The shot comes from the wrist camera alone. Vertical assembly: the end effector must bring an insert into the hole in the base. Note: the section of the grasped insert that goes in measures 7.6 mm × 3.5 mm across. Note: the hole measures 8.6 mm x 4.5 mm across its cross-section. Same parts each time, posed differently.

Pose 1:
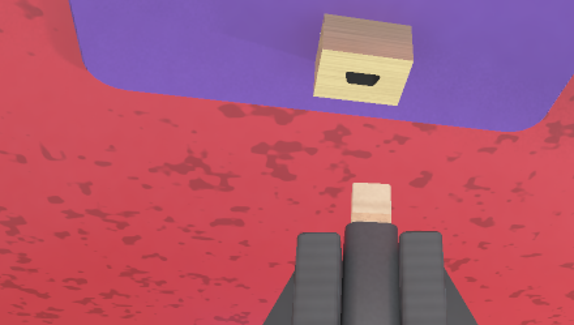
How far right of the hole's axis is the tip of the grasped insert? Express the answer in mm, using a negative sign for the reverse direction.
1.9
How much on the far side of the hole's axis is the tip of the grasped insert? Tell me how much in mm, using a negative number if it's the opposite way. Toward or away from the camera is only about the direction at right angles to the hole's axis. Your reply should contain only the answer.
-8.9
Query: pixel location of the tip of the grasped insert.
(370, 188)

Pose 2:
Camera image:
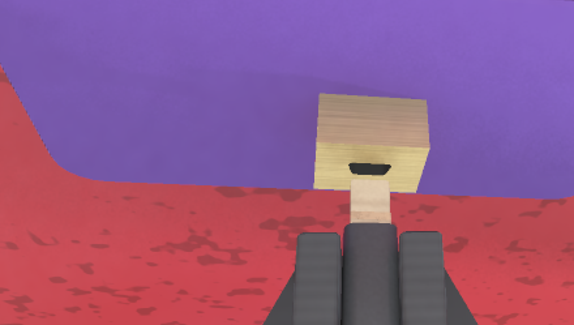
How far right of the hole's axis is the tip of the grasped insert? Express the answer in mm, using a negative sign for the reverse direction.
0.0
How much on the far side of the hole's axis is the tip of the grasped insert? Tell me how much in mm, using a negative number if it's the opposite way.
-0.3
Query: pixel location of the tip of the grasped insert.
(369, 184)

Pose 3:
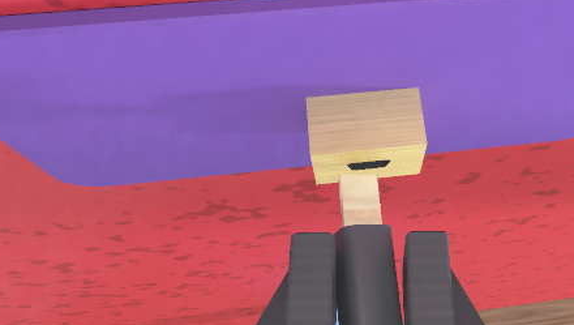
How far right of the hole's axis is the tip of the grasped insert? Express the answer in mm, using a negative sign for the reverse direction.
-2.8
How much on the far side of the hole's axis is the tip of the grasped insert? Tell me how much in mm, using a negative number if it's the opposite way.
-1.0
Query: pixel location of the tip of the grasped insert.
(355, 177)

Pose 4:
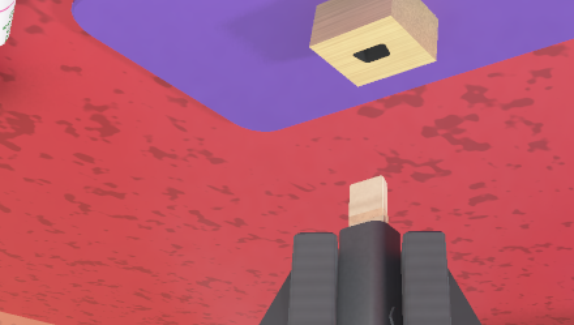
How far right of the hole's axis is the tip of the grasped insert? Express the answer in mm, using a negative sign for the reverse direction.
2.3
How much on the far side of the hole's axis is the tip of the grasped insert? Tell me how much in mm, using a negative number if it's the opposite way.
2.4
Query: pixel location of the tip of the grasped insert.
(370, 183)

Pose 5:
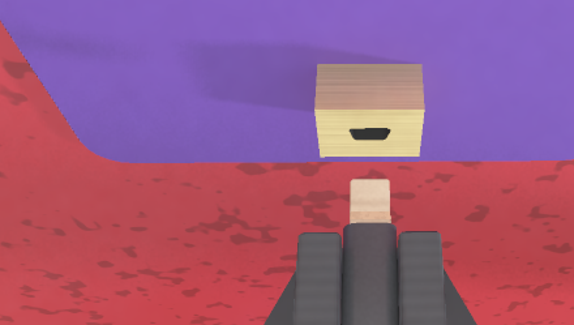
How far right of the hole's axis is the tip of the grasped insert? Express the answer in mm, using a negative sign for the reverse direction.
0.0
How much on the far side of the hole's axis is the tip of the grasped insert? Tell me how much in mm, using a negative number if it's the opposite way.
0.0
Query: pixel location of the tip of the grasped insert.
(369, 183)

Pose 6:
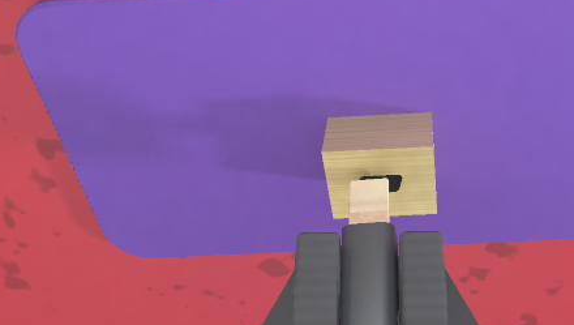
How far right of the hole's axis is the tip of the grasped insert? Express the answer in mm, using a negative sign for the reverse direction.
-2.2
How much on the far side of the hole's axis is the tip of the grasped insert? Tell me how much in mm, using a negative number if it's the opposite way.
-1.2
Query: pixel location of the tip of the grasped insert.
(369, 183)

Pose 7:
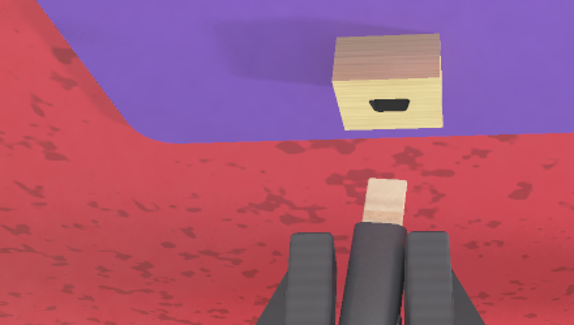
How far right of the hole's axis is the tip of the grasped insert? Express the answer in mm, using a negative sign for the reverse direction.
0.3
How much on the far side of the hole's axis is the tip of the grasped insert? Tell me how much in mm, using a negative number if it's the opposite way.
2.6
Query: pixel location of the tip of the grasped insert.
(388, 183)

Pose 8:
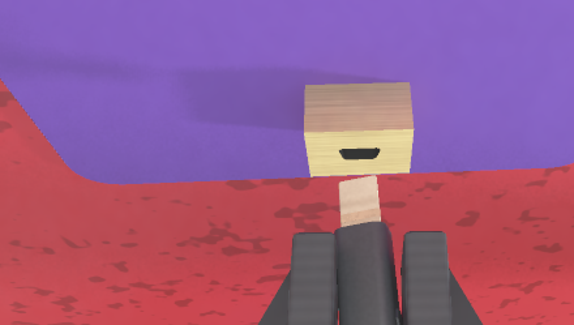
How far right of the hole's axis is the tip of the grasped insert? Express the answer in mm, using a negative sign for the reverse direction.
-0.3
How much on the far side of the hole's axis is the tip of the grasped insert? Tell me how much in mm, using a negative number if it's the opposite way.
-3.4
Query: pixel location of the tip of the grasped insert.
(359, 182)
